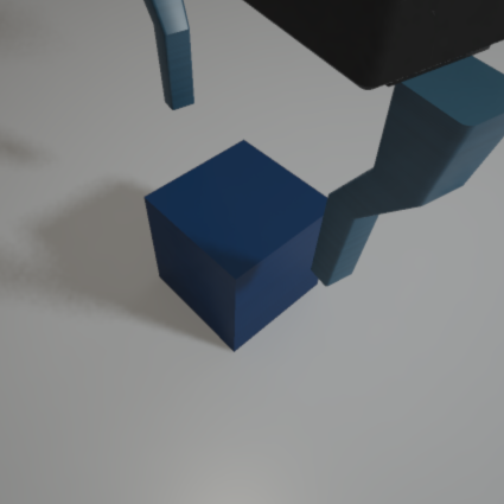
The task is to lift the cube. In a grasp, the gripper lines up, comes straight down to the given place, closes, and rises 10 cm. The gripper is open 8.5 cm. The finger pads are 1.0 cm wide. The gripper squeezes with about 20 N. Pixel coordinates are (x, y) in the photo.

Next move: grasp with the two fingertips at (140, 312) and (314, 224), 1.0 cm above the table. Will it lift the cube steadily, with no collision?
Yes.
